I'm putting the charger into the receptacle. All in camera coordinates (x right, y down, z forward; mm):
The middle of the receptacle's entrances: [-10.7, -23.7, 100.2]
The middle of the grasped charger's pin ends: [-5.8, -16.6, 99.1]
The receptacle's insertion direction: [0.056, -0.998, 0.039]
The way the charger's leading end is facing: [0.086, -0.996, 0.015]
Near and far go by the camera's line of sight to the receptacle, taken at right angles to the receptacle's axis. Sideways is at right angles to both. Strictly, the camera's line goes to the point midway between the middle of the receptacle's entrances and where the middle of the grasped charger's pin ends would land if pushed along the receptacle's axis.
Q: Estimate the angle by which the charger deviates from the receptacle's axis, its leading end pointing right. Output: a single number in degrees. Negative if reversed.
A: 2
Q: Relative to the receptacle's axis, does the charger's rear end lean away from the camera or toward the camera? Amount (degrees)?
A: Away, 2°
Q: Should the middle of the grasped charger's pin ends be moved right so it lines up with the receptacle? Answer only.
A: No
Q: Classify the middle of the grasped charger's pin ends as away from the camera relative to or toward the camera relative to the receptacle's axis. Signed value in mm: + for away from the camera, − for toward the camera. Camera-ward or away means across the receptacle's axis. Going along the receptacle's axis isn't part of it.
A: -1.3
